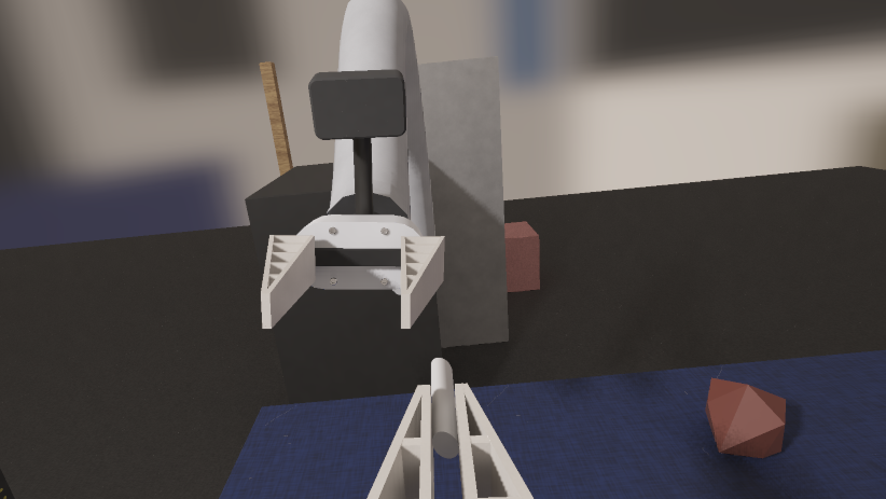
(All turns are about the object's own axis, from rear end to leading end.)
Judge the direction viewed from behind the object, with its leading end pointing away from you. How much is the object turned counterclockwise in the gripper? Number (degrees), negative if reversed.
+23

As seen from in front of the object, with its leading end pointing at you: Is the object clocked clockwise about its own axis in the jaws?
Yes
